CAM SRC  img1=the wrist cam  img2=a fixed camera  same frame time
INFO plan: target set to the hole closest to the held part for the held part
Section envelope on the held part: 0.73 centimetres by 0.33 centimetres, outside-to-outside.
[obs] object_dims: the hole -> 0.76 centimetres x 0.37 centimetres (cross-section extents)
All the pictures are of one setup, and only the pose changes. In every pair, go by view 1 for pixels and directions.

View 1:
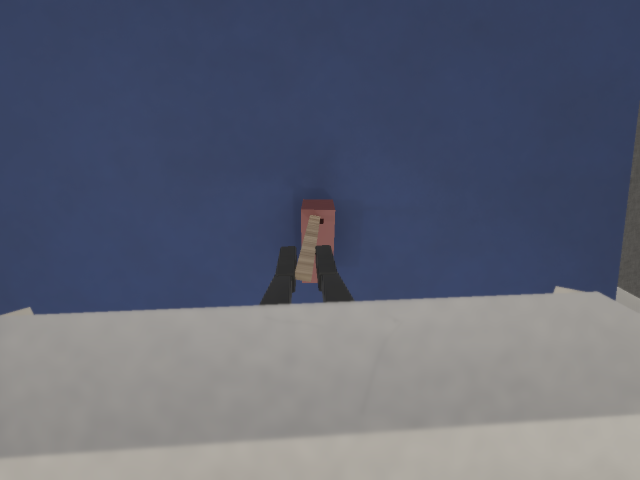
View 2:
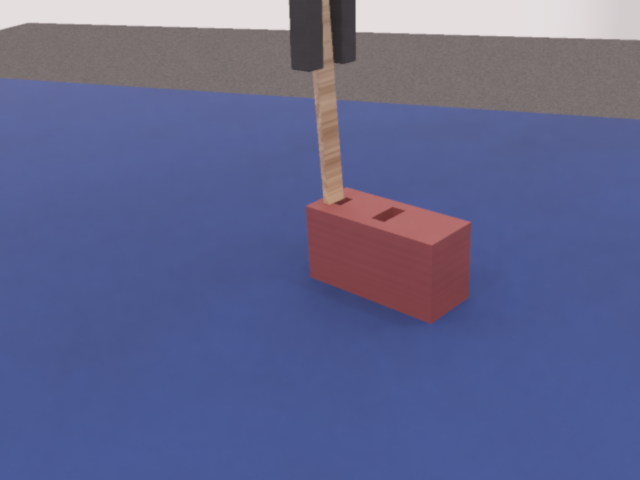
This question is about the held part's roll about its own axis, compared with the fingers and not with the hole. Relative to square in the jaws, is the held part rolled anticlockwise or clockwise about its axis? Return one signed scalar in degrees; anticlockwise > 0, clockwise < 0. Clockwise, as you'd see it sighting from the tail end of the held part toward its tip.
-9.6
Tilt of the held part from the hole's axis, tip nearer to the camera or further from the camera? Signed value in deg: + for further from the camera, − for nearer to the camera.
-0.5
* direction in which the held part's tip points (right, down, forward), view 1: [0.04, -0.39, 0.92]

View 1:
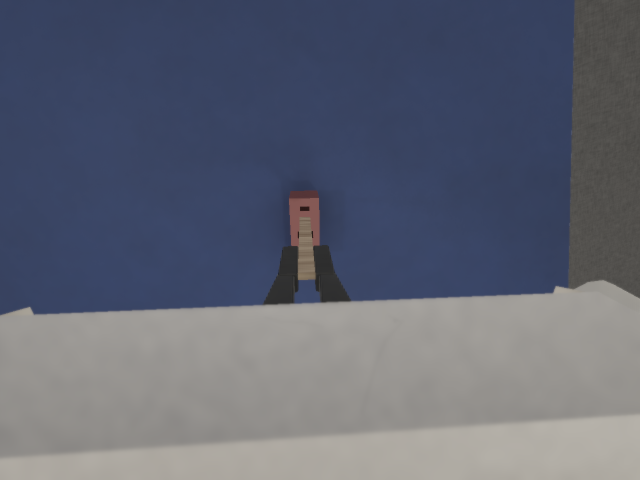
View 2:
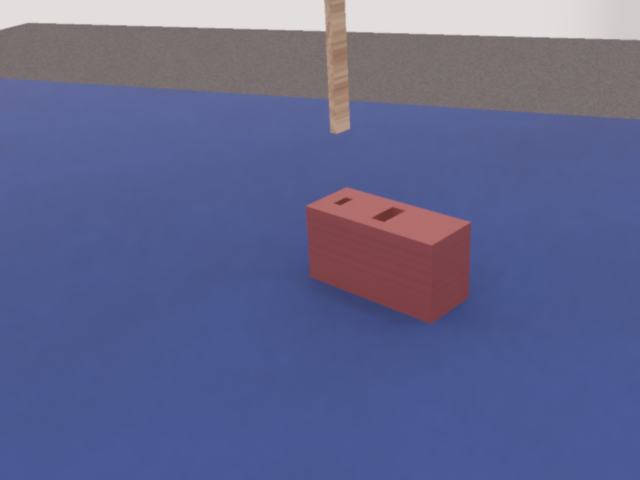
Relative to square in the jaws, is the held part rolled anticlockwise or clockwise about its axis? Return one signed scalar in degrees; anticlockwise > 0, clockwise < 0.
0.0
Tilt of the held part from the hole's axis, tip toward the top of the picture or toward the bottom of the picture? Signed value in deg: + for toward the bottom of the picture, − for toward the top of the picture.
0.0
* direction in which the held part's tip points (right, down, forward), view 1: [-0.06, -0.37, 0.93]

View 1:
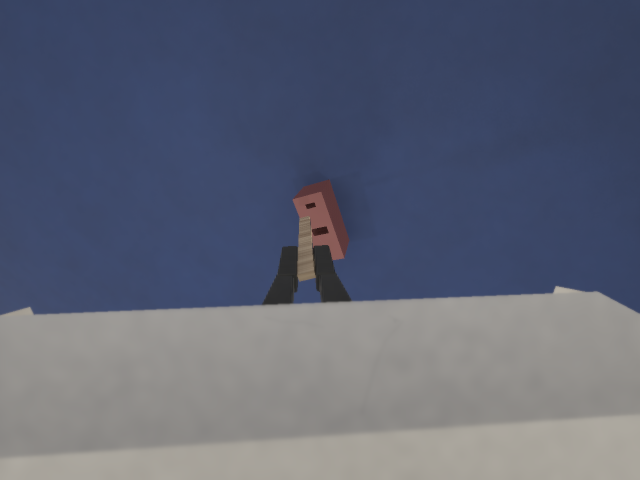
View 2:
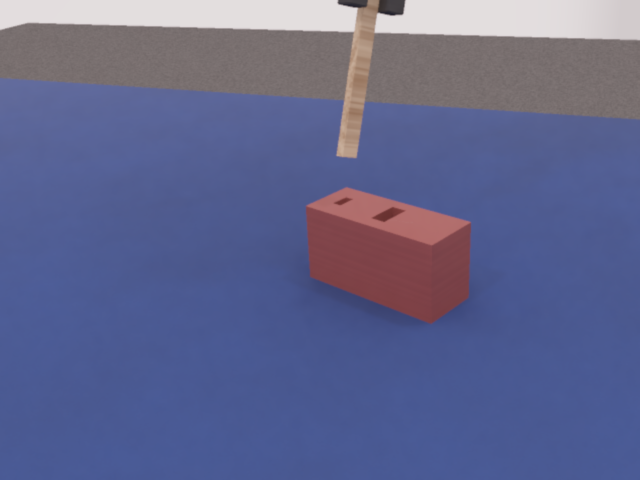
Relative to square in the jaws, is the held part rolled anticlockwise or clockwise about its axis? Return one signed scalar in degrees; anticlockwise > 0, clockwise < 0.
+13.3
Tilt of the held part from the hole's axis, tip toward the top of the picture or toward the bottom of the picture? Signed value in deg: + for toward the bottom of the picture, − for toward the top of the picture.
+8.3
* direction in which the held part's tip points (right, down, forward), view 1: [-0.06, -0.37, 0.93]

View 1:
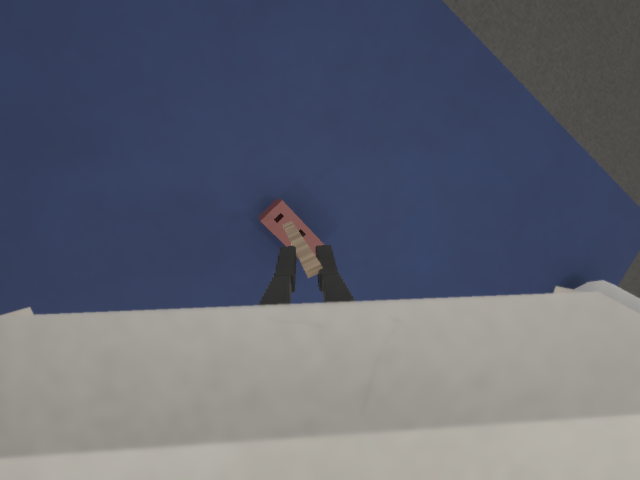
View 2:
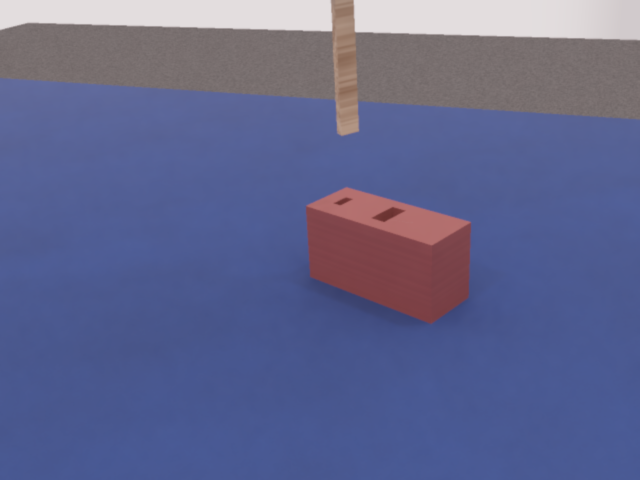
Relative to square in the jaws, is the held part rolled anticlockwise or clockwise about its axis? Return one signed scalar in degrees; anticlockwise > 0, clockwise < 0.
+20.5
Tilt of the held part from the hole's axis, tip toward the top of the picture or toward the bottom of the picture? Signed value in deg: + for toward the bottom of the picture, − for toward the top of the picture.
-5.1
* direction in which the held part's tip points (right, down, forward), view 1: [-0.25, -0.29, 0.92]
